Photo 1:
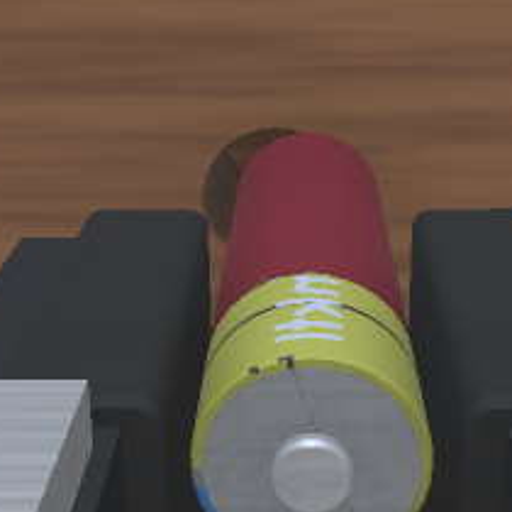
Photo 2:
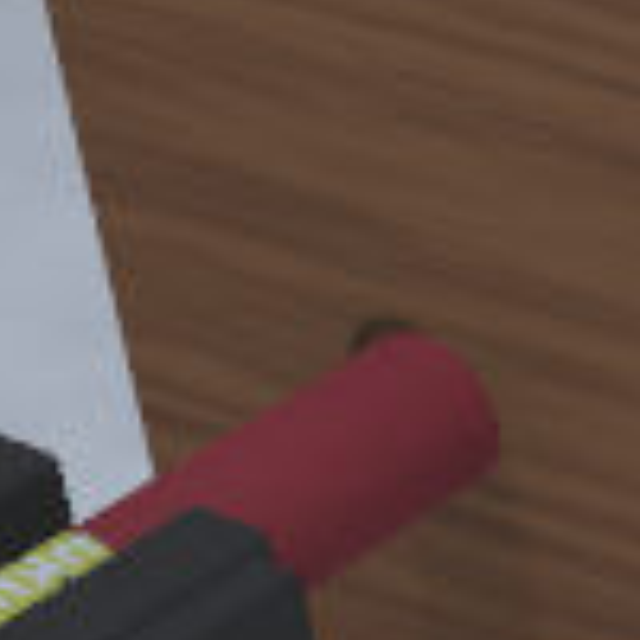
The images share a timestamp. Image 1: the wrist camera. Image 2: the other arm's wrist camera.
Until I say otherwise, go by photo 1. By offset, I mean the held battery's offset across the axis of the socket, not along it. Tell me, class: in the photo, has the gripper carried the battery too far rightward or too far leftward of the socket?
It has carried it too far rightward.
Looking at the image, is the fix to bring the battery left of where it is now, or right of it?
The fix is to bring it left.
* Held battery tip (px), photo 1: [307, 201]
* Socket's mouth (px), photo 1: [275, 199]
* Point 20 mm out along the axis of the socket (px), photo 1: [270, 273]
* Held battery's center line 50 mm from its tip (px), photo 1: [311, 468]
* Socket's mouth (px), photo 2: [412, 395]
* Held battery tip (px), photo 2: [438, 406]
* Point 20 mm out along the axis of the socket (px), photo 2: [242, 500]
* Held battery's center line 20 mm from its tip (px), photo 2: [269, 513]
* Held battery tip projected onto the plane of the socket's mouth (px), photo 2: [440, 405]
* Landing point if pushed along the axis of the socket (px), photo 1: [307, 200]
